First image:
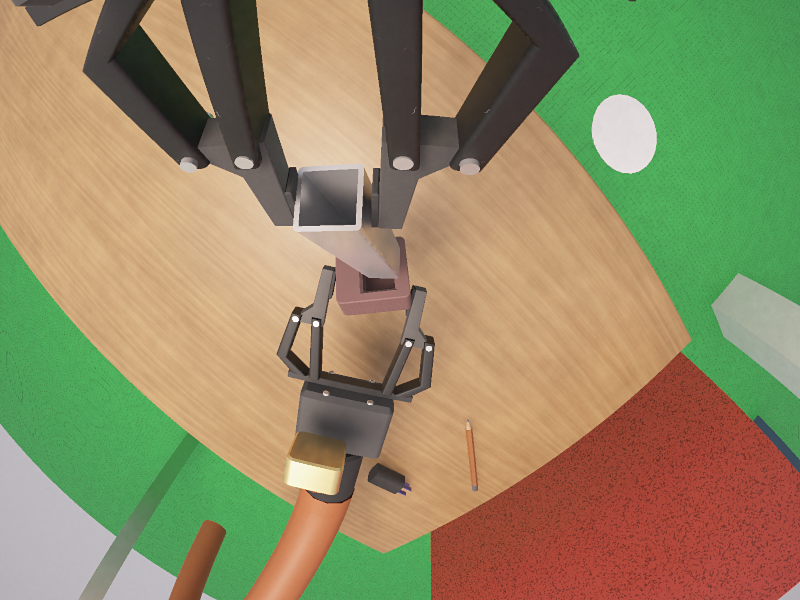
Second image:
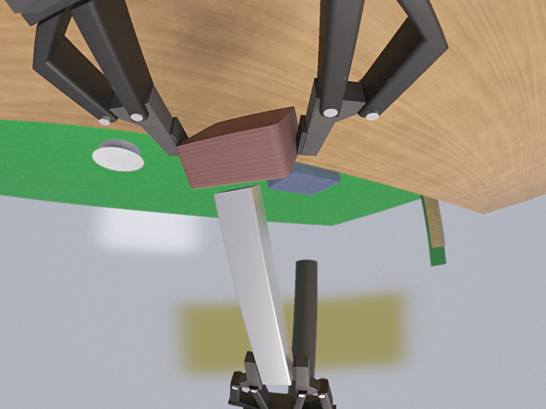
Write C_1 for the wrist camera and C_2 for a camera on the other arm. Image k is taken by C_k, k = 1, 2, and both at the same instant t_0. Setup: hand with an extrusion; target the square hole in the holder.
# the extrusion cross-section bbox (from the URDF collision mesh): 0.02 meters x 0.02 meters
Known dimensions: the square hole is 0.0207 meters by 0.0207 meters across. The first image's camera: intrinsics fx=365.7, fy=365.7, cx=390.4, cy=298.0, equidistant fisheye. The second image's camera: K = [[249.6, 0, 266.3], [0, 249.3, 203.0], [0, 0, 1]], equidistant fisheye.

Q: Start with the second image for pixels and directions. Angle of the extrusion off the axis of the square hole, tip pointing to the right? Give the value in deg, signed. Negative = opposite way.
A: 7

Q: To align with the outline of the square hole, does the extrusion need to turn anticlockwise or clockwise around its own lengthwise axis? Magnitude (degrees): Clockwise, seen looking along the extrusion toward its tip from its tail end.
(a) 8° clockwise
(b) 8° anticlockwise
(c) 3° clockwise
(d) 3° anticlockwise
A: b

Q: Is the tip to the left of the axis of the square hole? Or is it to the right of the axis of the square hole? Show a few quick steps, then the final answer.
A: Tip at (237, 189), square hole at (239, 169)
Gap along the axis ≈ 11.5 mm
Pushed straight in, it lands at (231, 168)
Its miss has a component of 7.6 px to the left
Scale that way ≈ 2.02 px/mm
Offset = 7.6 / 2.02 = 3.8 mm
=> Left

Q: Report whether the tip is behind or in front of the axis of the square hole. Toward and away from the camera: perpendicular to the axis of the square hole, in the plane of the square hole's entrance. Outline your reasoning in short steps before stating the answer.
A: The second image: tip at (237, 189), square hole at (239, 169)
The first image: tip at (383, 262), square hole at (377, 274)
Let g be the gap along the axis, d the offset away from the second image's camera, and s the offset to the right in the second image
s ≈ -3.7 mm
In the second image it looks 9.7 mm out along the axis: 0.95 g - 0.31 d = 9.7
In the first image it looks 6.5 mm out along the axis: 0.47 g + 0.71 d + 0.52 s = 6.5
Solving: g = 11.6 mm, d = 4.2 mm
=> Behind

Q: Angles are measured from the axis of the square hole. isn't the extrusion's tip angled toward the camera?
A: no

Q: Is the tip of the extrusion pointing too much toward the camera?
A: No
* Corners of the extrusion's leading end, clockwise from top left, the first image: (368, 246), (400, 246), (399, 278), (367, 278)
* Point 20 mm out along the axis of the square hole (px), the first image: (374, 259)
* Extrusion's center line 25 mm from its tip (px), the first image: (378, 255)
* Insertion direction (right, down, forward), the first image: [0.08, 0.40, 0.91]
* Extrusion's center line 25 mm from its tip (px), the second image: (247, 235)
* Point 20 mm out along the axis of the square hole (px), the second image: (250, 204)
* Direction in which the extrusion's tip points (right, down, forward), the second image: [-0.18, -0.98, -0.12]
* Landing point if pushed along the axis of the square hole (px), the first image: (385, 270)
